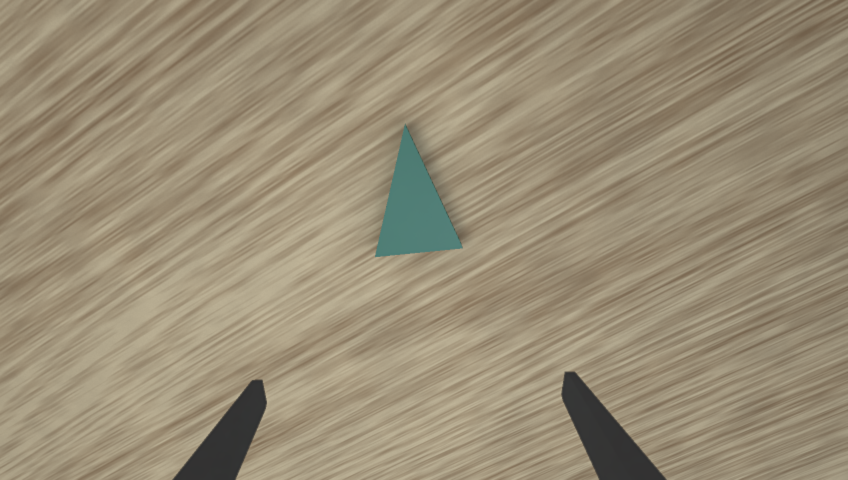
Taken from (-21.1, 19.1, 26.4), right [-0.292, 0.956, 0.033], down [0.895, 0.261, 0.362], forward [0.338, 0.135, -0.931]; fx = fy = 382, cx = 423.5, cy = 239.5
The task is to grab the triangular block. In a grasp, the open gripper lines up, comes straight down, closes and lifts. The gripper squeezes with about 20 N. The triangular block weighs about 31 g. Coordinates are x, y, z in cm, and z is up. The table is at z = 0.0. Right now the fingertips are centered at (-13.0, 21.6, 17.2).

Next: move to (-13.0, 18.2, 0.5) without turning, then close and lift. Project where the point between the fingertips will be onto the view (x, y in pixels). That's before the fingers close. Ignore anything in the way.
(366, 206)

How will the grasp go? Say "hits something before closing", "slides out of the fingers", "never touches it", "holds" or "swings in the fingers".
hits something before closing
